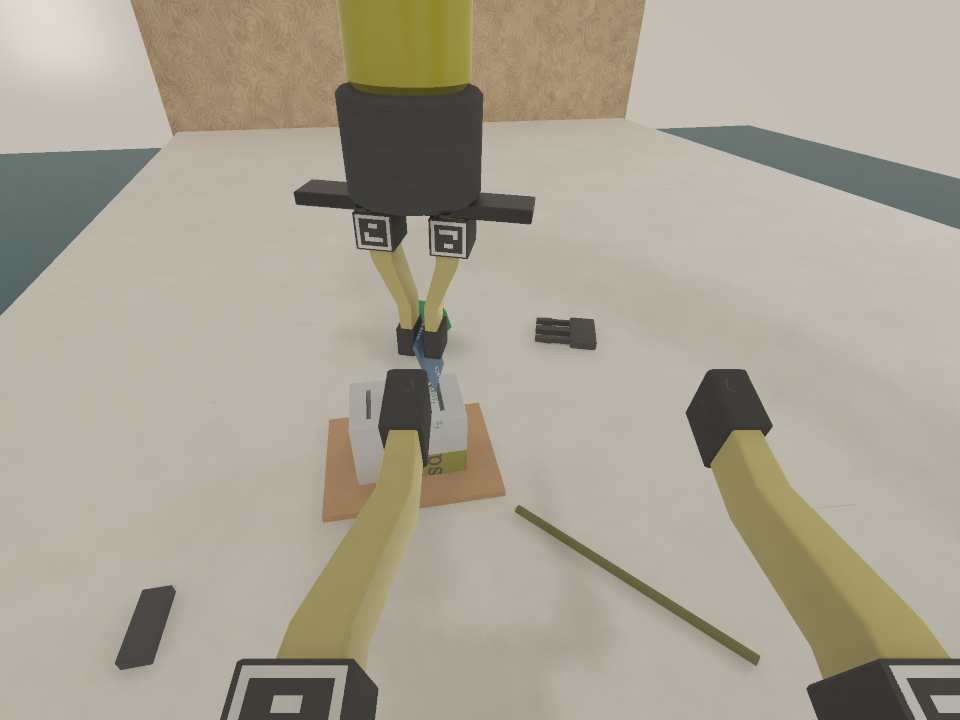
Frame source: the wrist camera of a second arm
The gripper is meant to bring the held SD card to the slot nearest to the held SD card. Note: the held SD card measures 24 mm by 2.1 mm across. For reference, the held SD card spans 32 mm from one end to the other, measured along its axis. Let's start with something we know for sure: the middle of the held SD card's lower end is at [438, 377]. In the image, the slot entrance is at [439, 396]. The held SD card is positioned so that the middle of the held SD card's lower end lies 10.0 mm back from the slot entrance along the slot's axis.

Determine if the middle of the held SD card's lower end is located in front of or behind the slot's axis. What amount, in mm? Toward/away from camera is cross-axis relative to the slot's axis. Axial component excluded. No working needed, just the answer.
3.6 mm behind
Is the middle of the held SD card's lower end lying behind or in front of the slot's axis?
behind
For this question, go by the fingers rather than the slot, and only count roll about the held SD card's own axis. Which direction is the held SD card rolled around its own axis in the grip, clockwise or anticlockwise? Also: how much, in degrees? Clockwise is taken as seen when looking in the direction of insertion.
1° anticlockwise
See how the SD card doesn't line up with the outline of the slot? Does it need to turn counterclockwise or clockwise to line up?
counterclockwise
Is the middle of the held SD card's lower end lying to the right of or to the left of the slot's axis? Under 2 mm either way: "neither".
neither
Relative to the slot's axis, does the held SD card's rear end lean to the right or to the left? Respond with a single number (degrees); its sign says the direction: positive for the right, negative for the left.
-15
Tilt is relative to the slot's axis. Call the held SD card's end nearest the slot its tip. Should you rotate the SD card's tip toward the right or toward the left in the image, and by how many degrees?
Toward the left, 15°
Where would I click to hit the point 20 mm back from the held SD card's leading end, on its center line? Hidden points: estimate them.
[427, 350]
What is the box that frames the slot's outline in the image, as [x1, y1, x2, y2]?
[434, 382, 444, 410]
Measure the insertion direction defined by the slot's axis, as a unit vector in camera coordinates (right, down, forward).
[-0.02, 0.82, 0.58]
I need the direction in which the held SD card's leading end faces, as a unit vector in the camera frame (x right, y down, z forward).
[0.24, 0.75, 0.62]
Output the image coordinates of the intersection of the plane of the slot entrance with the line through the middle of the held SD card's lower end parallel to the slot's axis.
[438, 391]
